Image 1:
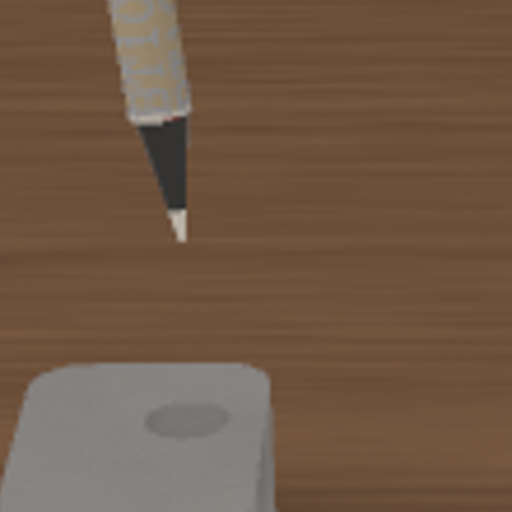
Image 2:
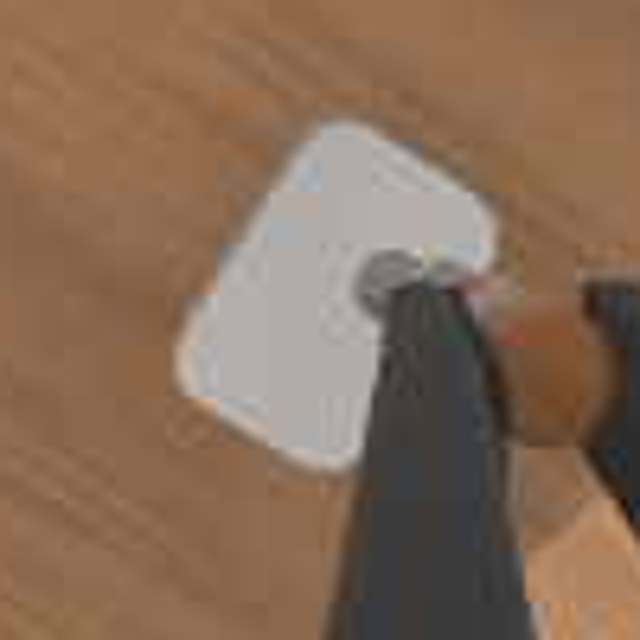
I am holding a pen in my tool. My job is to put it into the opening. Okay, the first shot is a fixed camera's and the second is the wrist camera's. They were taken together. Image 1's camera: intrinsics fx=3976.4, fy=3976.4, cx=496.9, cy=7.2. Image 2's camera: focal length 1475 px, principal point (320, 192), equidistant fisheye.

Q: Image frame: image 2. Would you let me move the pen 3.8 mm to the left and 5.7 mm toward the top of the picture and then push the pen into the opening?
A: Not yet. That move goes the wrong way. Tilt the pen's back end 3.0° to the right and 8.4° toward the bottom of the picture, pivoting on its leading end. Move the pen 3.8 mm to the left and 5.7 mm toward the bottom of the picture. Then slide it straight in.

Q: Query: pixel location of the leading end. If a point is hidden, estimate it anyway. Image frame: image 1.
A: (182, 240)

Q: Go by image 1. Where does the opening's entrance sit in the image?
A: (187, 420)

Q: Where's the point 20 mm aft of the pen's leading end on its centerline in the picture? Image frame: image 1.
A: (162, 121)

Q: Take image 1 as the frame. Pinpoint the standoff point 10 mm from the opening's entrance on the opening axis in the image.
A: (184, 363)

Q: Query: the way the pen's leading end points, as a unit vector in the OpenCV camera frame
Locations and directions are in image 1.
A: [0.14, 0.96, 0.25]

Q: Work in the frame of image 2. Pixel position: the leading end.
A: (432, 287)

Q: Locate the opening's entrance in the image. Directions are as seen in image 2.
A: (392, 287)

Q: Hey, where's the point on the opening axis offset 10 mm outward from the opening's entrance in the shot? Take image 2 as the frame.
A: (397, 298)

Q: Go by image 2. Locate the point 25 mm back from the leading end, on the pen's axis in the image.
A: (443, 295)

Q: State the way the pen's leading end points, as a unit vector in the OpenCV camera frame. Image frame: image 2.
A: [0.01, 0.02, 1.00]

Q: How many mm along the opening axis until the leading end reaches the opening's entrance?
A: 28.5 mm

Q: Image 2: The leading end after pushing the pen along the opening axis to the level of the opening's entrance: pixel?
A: (414, 256)

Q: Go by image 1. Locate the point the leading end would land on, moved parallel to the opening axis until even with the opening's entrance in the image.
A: (191, 401)

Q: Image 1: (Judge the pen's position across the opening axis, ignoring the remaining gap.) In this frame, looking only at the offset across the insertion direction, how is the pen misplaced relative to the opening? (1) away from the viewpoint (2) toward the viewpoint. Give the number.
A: 1

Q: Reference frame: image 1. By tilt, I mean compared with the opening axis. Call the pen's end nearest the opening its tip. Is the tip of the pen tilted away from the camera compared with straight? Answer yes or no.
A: no

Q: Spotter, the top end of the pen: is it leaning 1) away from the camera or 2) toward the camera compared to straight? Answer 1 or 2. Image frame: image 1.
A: 1
